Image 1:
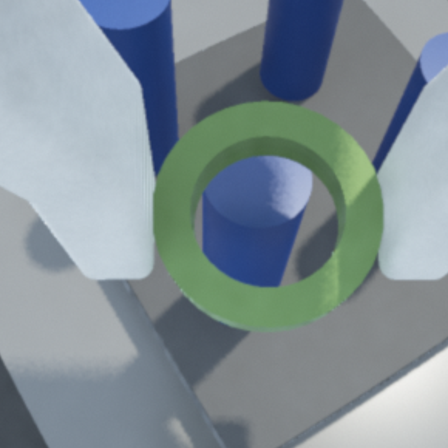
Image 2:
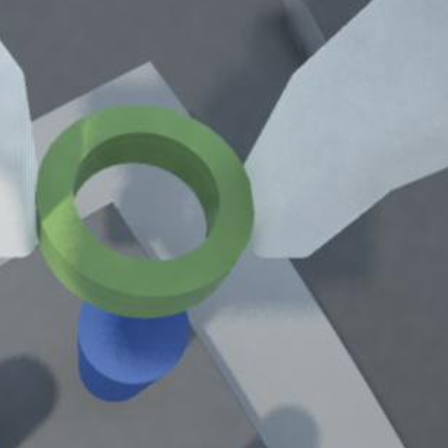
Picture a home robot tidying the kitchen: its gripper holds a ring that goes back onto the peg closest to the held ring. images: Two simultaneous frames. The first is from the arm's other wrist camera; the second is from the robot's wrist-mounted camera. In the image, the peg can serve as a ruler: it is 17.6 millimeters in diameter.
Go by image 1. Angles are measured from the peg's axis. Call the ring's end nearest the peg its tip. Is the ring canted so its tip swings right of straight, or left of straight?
Right

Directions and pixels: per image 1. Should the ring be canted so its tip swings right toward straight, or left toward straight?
Left

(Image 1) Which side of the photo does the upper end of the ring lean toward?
The left.

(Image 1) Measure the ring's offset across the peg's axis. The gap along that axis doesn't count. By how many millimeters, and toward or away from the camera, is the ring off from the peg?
13.1 mm toward the camera.

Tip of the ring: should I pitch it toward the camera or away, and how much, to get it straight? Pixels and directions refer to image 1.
Toward, 11°

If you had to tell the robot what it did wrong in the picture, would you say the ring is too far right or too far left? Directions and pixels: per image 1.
I'd say it's too far right.
